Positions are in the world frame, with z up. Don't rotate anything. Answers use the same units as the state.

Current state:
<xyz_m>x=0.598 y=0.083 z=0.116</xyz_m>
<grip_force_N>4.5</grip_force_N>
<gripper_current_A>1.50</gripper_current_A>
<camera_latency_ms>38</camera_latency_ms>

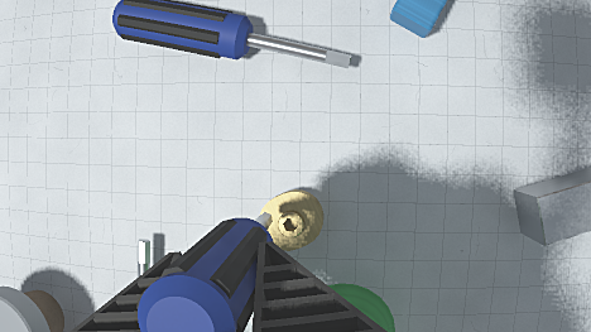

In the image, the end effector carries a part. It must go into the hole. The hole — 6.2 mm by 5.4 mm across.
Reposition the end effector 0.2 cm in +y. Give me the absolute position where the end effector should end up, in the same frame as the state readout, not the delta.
x=0.598 y=0.085 z=0.116
